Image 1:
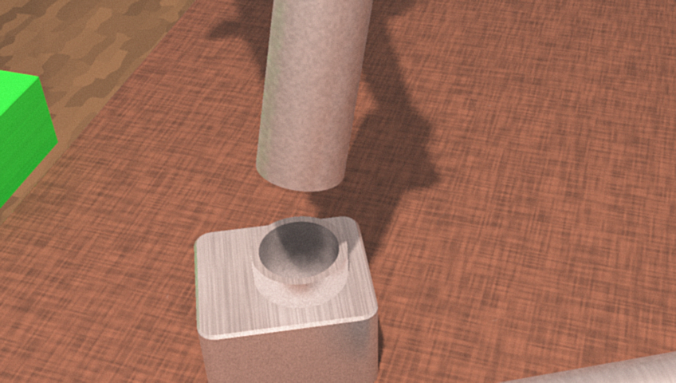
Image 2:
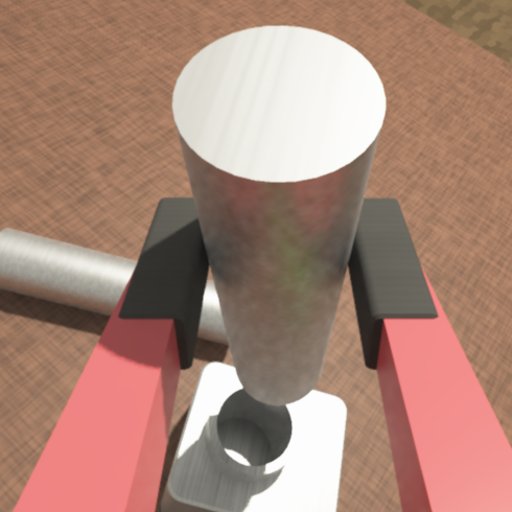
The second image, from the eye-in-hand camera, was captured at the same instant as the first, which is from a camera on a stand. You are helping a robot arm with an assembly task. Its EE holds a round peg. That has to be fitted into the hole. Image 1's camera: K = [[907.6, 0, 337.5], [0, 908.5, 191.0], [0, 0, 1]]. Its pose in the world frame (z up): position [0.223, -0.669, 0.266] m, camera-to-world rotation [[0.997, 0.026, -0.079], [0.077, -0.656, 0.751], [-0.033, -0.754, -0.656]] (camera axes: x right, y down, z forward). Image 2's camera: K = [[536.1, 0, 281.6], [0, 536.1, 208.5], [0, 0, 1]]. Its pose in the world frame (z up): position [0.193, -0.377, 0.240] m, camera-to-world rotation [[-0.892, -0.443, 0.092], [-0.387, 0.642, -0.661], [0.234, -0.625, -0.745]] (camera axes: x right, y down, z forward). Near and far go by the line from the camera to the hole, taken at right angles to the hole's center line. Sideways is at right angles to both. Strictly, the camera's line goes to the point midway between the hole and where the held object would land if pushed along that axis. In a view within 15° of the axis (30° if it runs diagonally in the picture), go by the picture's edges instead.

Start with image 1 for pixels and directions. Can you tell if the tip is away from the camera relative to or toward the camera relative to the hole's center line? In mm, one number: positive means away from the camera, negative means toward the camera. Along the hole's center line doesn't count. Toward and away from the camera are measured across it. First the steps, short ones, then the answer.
Image 1: tip at [300, 168], hole at [298, 249]
Image 2: tip at [278, 359], hole at [255, 424]
Let g be the gap along the axis, d the offset away from image 1's camera, and s the offset to the right in image 1
s ≈ 2.5 mm
In image 1 it looks 24.4 mm out along the axis: 0.71 g + 0.7 d = 24.4
In image 2 it looks 19.2 mm out along the axis: 0.36 g - 0.9 d - 0.25 s = 19.2
Solving: g = 40.2 mm, d = -5.9 mm
Answer: -5.9
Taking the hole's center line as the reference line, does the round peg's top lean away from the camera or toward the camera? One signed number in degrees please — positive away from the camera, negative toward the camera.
11
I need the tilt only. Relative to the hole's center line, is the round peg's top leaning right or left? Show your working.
Tip at [300, 168]
50 mm back along its center line: [321, 12]
If it were straight, that would be at [289, 26]
The difference has a component of 34.1 px right
At about 3.63 px/mm, that's 34.1 / 3.63 = 9.4 mm
Its top leans asin(9.4 / 50) = 11° that way, so its tip points left
Answer: right
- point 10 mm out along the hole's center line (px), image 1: [297, 227]
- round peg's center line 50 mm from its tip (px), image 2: [278, 293]
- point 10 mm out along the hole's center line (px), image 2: [261, 414]
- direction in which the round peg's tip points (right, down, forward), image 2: [-0.01, 0.54, 0.84]
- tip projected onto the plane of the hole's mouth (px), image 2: [253, 405]
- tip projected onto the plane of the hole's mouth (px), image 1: [307, 261]
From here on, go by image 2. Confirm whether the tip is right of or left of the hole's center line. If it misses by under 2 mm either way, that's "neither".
left
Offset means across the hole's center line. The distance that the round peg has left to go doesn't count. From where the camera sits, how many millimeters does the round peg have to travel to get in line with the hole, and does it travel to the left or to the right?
3.9 mm, to the right
